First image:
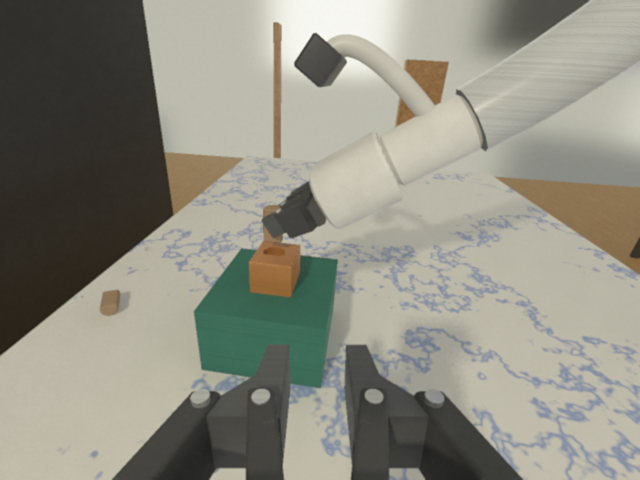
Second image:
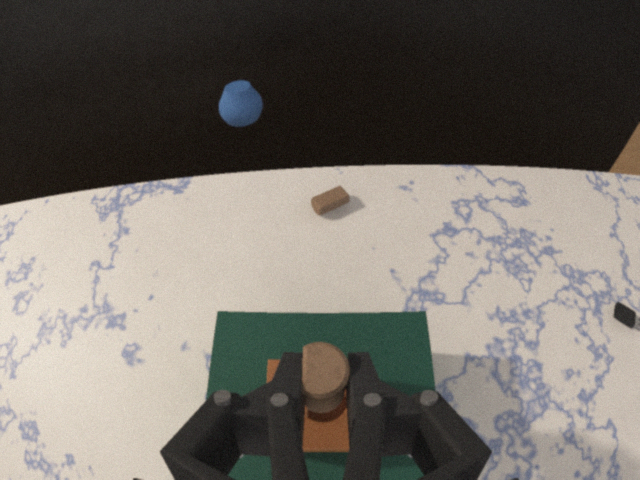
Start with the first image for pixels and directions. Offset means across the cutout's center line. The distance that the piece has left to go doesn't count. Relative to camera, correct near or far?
Far

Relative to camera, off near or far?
Near

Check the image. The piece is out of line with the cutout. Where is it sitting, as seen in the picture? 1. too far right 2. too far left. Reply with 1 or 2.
2
